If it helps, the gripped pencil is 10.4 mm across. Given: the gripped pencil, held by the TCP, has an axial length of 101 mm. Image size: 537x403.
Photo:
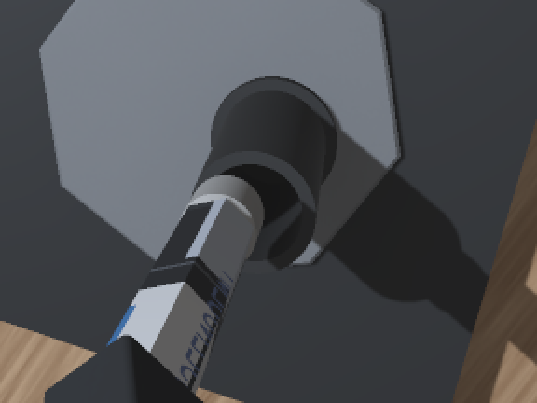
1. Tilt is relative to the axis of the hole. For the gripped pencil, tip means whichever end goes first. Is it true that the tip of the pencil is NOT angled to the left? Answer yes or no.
yes
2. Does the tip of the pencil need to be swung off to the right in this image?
No.
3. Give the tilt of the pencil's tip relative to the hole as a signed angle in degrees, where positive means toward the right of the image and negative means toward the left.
+2°
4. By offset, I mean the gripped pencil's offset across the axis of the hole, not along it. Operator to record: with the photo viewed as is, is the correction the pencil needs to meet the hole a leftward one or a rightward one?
Rightward
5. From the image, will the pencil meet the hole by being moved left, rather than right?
No
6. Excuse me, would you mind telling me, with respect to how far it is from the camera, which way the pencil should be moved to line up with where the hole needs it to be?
Farther from the camera
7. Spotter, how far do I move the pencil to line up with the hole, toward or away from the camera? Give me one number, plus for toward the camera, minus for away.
-2.8 mm
